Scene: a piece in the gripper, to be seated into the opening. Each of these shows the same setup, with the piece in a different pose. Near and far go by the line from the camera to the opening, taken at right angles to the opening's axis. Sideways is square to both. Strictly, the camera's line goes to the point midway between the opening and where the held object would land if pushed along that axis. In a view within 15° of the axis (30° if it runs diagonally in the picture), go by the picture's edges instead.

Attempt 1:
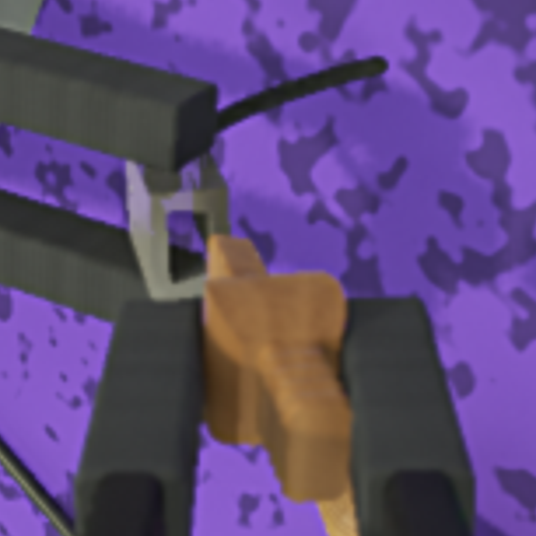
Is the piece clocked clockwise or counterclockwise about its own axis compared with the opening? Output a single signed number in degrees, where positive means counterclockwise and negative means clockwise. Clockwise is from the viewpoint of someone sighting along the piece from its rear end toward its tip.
-3
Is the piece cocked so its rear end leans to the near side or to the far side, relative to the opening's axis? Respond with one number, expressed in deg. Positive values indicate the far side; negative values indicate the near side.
0
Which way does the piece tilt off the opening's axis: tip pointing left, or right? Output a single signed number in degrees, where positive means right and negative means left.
0
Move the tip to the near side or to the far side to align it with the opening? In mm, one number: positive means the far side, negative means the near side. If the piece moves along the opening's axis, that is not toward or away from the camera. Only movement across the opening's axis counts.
-3

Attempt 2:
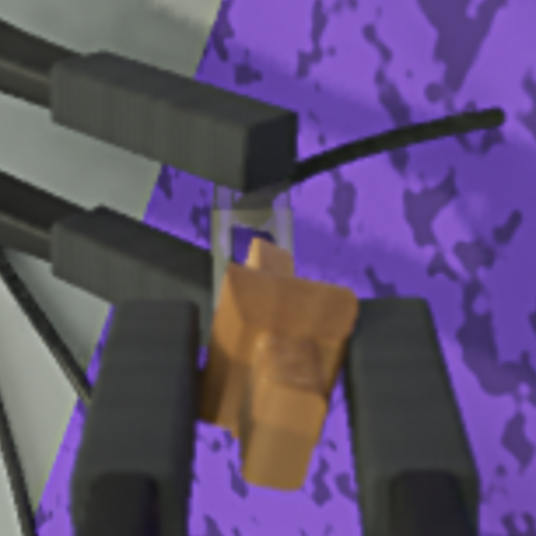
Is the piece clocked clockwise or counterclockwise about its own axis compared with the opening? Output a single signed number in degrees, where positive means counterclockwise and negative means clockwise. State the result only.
-14
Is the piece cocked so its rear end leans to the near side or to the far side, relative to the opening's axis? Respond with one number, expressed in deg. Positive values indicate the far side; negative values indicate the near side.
0
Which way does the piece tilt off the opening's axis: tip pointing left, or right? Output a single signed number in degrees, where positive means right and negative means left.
-2
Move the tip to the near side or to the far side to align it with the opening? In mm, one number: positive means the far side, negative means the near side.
1

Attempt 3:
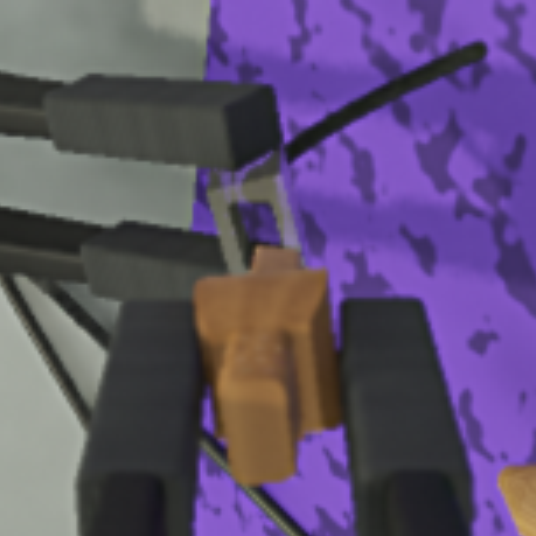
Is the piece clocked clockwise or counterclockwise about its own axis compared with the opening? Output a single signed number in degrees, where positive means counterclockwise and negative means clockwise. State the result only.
-8
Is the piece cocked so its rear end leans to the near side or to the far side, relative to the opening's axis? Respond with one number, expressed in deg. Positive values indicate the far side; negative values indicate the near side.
0
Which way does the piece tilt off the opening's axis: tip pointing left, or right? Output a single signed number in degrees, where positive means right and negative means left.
4
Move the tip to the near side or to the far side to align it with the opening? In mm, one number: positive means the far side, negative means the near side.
-1

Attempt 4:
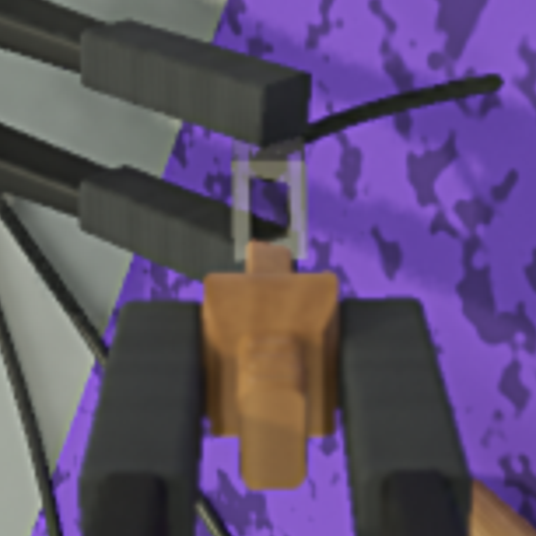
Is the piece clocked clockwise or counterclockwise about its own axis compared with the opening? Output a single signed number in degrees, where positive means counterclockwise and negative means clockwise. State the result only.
0
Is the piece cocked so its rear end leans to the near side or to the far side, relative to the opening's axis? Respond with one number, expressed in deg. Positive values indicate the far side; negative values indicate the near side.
0
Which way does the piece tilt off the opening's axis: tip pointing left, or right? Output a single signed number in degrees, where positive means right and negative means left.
0
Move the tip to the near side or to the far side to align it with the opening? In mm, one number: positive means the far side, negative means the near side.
0

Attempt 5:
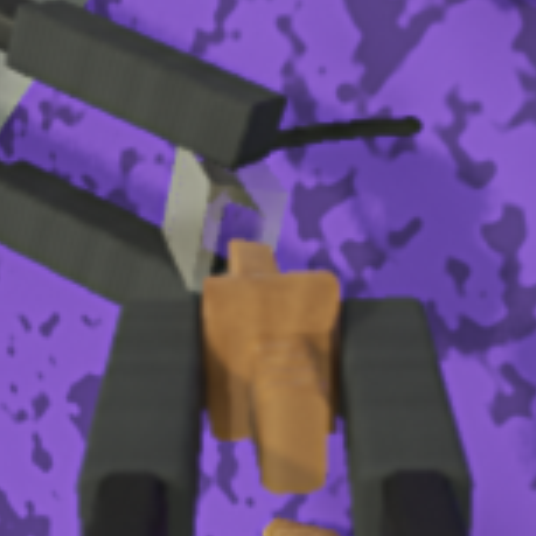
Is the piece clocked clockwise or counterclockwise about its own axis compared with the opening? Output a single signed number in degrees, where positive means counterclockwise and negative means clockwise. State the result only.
13
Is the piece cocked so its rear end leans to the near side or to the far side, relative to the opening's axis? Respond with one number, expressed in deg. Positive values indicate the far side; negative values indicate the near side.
-4
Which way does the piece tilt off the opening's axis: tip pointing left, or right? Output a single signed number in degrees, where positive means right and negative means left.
6
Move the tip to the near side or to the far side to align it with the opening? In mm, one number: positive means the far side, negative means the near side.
-2

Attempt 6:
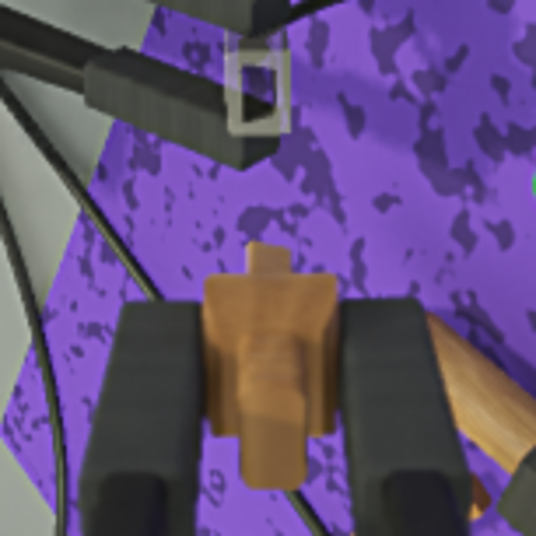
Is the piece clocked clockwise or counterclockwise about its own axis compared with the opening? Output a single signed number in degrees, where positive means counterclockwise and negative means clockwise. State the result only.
0
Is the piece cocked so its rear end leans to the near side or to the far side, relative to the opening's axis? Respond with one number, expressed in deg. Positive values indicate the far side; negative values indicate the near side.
-8
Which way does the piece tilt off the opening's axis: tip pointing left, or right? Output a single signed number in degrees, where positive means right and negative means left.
2

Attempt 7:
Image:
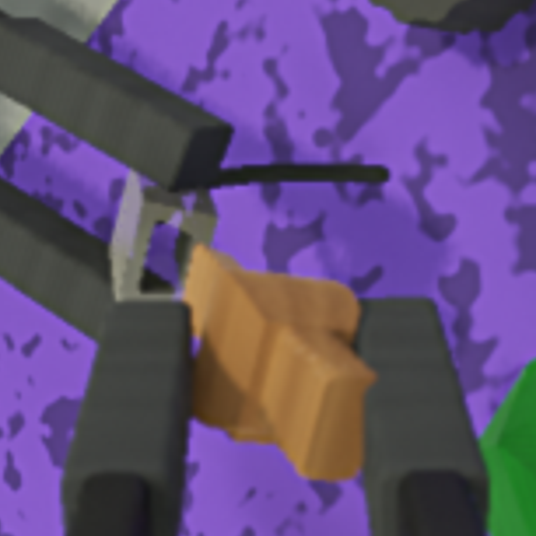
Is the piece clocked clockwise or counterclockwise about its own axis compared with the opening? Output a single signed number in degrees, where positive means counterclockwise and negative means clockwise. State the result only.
1
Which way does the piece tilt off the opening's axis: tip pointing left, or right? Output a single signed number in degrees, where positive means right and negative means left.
-12
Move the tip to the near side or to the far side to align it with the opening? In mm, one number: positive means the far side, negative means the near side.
0

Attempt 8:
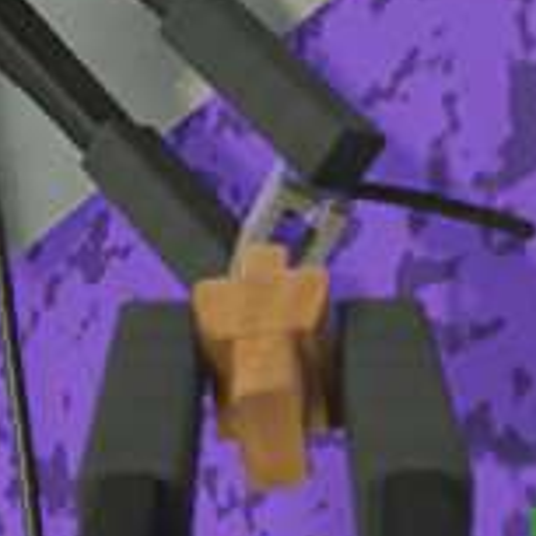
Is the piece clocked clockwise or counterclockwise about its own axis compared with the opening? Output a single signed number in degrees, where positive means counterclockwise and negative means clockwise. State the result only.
35
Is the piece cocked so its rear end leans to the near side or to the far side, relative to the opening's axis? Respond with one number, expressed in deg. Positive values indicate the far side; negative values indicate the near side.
1
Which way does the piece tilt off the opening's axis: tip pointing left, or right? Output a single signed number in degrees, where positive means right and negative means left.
-4
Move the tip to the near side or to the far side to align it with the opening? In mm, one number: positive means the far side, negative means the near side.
1
